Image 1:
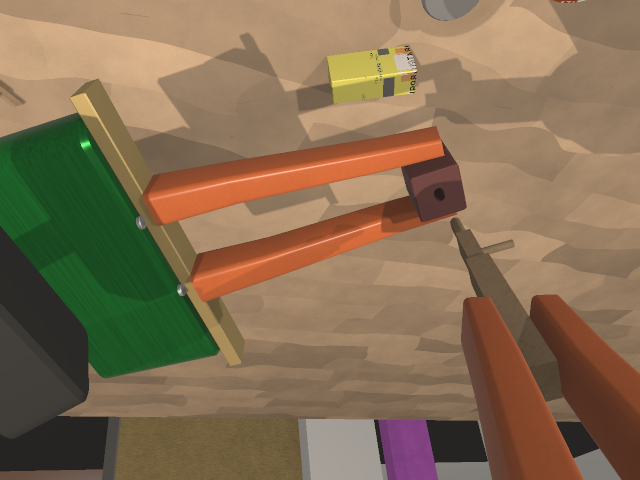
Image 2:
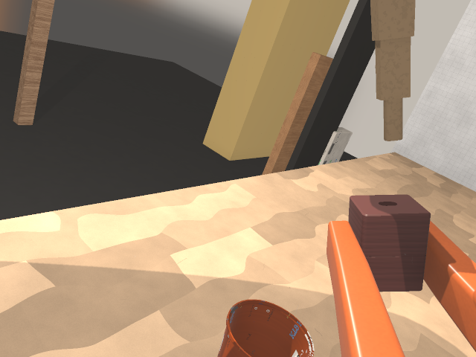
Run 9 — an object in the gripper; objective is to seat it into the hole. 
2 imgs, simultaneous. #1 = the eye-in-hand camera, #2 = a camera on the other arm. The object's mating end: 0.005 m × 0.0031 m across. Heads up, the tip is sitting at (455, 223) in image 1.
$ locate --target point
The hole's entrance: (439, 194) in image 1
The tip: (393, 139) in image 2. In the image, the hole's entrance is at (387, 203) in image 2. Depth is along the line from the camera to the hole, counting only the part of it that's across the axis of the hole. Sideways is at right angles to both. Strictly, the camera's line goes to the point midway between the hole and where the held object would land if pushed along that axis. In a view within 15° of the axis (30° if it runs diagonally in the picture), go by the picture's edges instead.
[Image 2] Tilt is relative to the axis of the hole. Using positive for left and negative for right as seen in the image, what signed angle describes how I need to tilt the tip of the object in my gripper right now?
5°
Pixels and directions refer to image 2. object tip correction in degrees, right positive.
-5
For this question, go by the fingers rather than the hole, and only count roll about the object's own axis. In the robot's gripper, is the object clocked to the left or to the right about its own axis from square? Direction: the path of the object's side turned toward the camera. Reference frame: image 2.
right
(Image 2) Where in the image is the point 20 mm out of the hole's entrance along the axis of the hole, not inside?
(393, 135)
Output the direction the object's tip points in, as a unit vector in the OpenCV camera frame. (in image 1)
[-0.03, -0.48, 0.88]
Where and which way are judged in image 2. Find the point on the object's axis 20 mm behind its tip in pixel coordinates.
(392, 65)
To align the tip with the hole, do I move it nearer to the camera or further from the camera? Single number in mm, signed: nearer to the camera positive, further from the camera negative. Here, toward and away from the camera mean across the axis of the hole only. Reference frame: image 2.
0
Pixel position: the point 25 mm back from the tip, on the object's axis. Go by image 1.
(477, 265)
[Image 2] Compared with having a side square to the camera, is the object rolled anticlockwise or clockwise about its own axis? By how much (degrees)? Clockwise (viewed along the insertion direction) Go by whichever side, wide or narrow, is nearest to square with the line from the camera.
anticlockwise, 19 degrees
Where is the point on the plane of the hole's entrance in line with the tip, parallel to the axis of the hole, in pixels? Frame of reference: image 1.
(439, 194)
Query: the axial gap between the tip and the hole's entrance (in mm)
19 mm
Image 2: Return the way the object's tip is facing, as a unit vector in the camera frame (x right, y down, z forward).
[0.12, 0.95, 0.30]
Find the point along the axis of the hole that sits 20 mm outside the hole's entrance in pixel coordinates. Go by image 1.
(456, 225)
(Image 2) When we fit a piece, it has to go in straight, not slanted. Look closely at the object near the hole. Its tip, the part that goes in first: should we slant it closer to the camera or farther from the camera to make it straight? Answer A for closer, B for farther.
A
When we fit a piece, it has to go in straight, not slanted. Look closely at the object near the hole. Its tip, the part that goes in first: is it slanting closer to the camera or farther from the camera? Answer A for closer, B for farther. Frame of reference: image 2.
B
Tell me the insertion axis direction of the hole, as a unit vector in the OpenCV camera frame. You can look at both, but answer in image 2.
[0.03, 0.96, 0.28]
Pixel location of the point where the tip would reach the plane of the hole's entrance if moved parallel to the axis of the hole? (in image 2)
(388, 203)
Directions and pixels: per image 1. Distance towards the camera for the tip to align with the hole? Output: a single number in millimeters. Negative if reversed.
0
